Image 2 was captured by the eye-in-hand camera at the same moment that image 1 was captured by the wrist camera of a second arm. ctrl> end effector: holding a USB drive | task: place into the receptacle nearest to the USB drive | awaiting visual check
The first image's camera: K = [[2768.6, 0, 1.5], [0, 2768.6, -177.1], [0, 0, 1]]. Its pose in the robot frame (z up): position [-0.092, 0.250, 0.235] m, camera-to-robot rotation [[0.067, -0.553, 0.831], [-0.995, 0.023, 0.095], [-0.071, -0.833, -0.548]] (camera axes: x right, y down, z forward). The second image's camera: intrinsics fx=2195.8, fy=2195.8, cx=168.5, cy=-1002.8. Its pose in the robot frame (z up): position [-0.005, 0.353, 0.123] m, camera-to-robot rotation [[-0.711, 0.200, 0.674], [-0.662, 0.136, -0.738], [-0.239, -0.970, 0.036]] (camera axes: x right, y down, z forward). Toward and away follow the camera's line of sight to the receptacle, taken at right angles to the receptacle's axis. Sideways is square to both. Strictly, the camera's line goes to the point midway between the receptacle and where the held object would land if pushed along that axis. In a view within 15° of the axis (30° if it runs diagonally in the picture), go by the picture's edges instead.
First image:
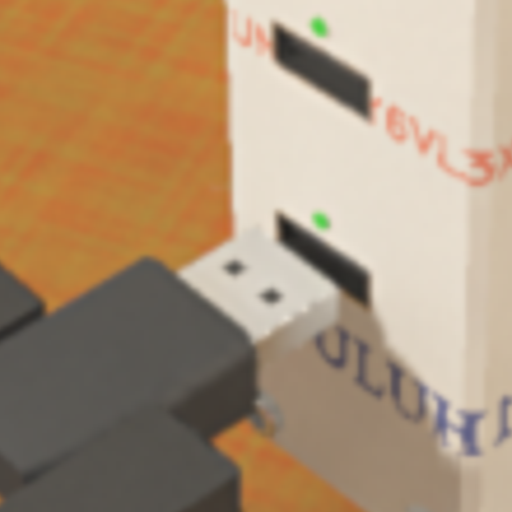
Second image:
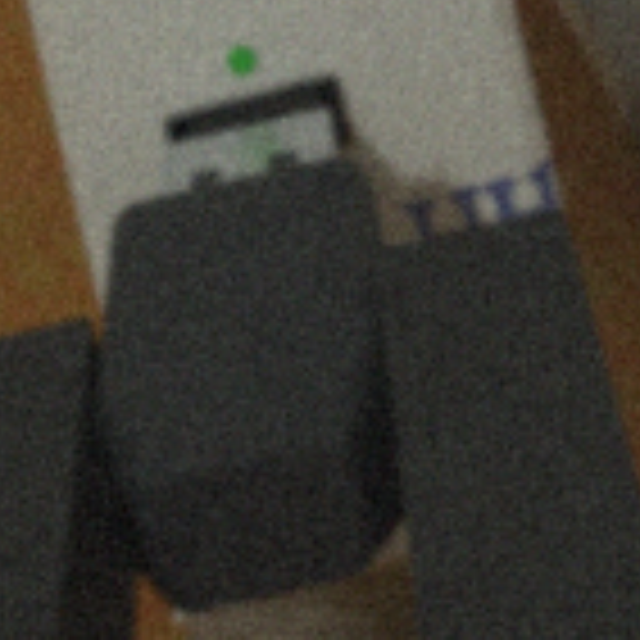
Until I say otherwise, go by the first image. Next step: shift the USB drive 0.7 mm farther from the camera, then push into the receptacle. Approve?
Not yet. That move goes the wrong way. Swing the USB drive's back end 2 degrees down in the image and 3 degrees closer to the camera, pivoting on its leading end. Move the USB drive 0.7 mm closer to the camera. Then guide it straight in.
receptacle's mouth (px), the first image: (323, 259)
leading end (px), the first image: (297, 271)
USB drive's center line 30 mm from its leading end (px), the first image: (55, 423)
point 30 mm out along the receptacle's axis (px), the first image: (94, 416)
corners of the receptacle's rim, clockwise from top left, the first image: (278, 211), (369, 272), (369, 309), (278, 247)
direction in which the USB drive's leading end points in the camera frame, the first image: [0.79, -0.39, 0.47]
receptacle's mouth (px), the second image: (259, 131)
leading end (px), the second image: (251, 157)
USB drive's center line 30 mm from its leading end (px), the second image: (255, 435)
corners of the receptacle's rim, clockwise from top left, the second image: (166, 120), (335, 76), (351, 143), (182, 187)
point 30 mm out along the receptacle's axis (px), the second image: (292, 382)
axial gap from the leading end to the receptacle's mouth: 2.8 mm
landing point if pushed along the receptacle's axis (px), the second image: (249, 138)
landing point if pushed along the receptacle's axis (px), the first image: (317, 258)
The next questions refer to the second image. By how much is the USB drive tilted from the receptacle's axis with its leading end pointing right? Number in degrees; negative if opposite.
3
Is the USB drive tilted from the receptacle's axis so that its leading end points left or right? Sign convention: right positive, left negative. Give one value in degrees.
3
